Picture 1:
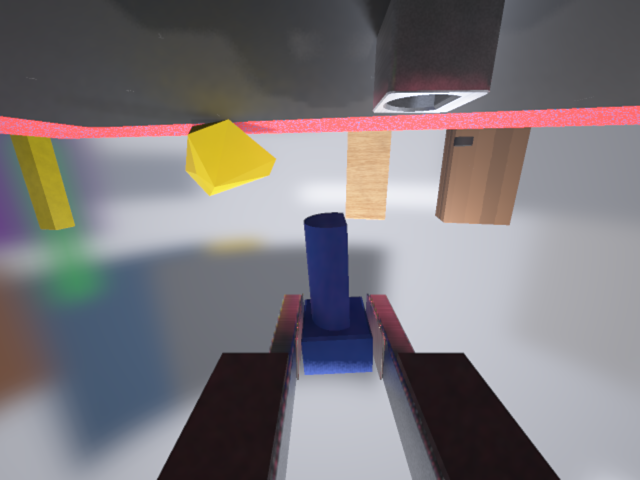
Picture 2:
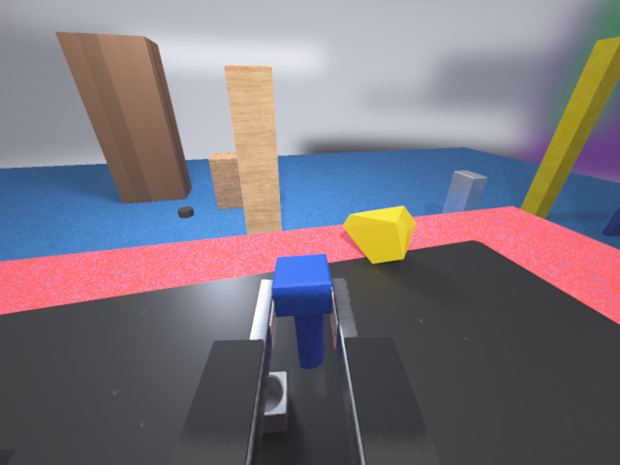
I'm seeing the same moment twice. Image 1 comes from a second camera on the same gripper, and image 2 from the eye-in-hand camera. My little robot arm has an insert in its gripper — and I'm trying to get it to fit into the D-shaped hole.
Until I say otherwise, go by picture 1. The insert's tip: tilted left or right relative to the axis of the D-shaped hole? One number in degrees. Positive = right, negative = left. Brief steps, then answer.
Tip at (330, 219)
50 mm back along its center line: (335, 338)
If it were straight, that would be at (328, 346)
The difference has a component of 5.6 px right
At about 2.53 px/mm, that's 5.6 / 2.53 = 2.2 mm
Its tail end leans asin(2.2 / 50) = 3° that way, so its tip points left
Answer: -3
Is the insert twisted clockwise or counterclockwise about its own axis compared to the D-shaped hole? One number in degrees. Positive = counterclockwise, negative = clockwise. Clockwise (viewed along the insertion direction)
-2
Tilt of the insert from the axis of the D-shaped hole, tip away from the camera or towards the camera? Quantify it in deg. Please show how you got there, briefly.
If it were straight, the insert would be seen about 102° from end-on
It's seen about 107° from end-on
Its tail end leans 107 - 102 = 5° away from the camera, so its tip points towards the camera
Answer: 5° towards
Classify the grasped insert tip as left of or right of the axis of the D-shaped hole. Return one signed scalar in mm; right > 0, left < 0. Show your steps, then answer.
Tip at (330, 219), D-shaped hole at (422, 104)
Gap along the axis ≈ 34.1 mm
Pushed straight in, it lands at (331, 104)
Its miss has a component of 91.0 px left
Scale that way ≈ 3.52 px/mm
Offset = 91.0 / 3.52 = 25.9 mm
Answer: -25.9
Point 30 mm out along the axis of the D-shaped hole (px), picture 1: (411, 207)
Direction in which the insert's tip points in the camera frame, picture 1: [-0.06, -0.93, -0.36]
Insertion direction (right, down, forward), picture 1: [0.00, -0.96, -0.29]
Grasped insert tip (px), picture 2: (309, 354)
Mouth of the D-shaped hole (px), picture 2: (266, 392)
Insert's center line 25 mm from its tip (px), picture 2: (306, 319)
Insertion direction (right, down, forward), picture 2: [0.00, 0.87, 0.49]
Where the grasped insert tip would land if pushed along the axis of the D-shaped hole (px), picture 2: (309, 389)
